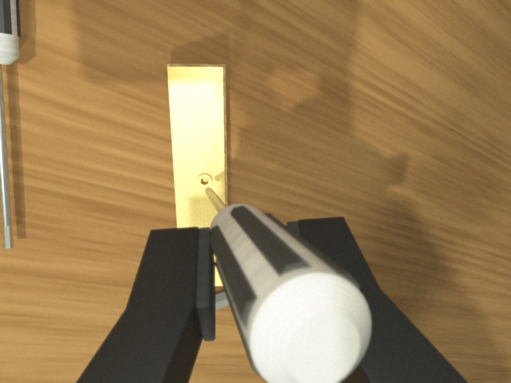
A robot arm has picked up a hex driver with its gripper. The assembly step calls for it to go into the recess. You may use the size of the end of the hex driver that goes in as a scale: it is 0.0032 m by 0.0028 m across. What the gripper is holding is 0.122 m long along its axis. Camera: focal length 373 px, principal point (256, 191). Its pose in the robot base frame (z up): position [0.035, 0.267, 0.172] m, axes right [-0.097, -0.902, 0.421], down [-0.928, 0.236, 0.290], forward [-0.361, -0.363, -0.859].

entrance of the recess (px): (204, 181)
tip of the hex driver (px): (208, 190)
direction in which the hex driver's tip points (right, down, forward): [-0.22, -0.13, 0.97]
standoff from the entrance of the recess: 16.0 mm
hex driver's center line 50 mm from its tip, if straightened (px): (201, 244)
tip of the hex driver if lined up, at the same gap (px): (202, 192)

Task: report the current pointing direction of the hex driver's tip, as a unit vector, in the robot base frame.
[-0.20, -0.18, -0.96]

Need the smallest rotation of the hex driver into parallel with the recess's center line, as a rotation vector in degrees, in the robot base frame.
[-9, -9, 4]

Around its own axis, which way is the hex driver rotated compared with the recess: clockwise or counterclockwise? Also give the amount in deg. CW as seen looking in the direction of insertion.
Can't tell exactly from this view: somewhere between 20 deg clockwise and 15 deg counterclockwise. A closer look or another angle would help.

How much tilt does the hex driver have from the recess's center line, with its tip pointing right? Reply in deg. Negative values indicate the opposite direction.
-6

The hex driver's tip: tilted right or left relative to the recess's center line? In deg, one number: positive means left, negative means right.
+6

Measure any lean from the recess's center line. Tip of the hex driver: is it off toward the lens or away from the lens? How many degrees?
Away from the lens, 12°

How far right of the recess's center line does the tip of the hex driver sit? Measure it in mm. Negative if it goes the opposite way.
+2.2

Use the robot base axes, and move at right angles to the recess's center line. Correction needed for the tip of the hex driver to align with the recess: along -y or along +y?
+y
